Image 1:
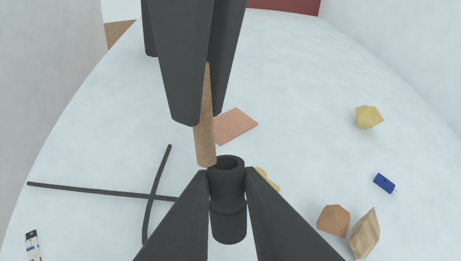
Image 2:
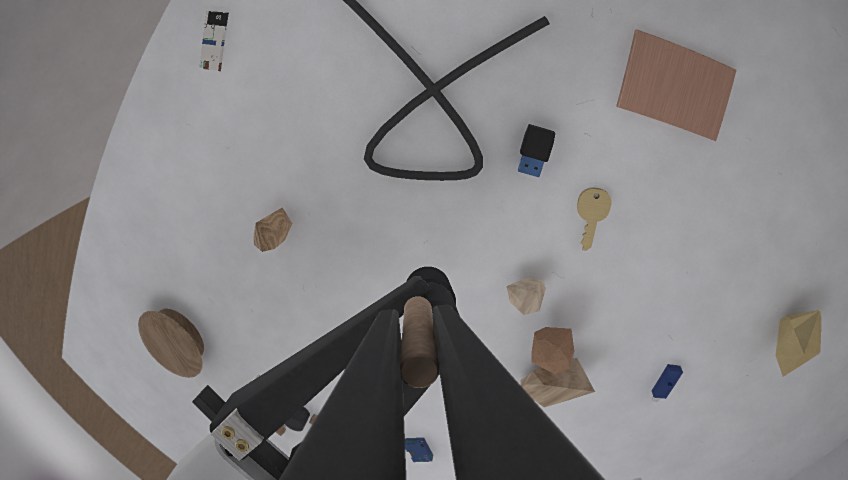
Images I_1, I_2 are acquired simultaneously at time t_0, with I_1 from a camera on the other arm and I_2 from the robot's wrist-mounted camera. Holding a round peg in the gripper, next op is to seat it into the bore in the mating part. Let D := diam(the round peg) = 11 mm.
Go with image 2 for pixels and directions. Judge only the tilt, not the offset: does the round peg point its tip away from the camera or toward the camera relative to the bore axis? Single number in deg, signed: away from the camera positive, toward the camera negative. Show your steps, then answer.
If it were straight, the round peg would be seen about 19° from end-on
It's seen about 19° from end-on
Its rear end leans 19 - 19 = 0°
So: 0

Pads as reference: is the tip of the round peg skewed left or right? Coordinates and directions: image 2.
Right

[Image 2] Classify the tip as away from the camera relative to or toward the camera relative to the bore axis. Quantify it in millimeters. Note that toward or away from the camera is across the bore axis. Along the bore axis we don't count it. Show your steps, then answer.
Image 2: tip at (417, 309), bore at (435, 325)
Image 1: tip at (207, 162), bore at (225, 163)
Let g be the gap along the axis, d the offset away from image 2's camera, and s the offset to the right in image 2
s ≈ -6.0 mm
In image 2 it looks -7.7 mm out along the axis: 0.36 g + 0.93 d + 0.05 s = -7.7
In image 1 it looks 0.9 mm out along the axis: 0.87 g - 0.26 d + 0.42 s = 0.9
Solving: g = 1.4 mm, d = -8.5 mm
So: Toward, 8.5 mm

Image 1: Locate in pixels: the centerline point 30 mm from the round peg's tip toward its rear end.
(201, 111)

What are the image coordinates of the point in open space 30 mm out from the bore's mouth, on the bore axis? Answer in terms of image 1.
(223, 112)

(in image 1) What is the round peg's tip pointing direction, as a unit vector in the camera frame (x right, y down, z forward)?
[0.05, 0.92, 0.39]

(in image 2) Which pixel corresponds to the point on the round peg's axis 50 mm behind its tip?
(419, 364)

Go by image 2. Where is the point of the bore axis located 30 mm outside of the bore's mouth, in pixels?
(442, 355)

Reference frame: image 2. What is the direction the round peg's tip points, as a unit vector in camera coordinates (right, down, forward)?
[-0.02, -0.16, 0.99]

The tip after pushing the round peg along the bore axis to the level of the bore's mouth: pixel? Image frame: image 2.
(417, 308)

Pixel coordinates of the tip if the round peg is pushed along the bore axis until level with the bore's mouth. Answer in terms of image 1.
(207, 164)

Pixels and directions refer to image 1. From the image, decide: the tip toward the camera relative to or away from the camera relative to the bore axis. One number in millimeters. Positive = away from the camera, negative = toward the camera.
-0.1
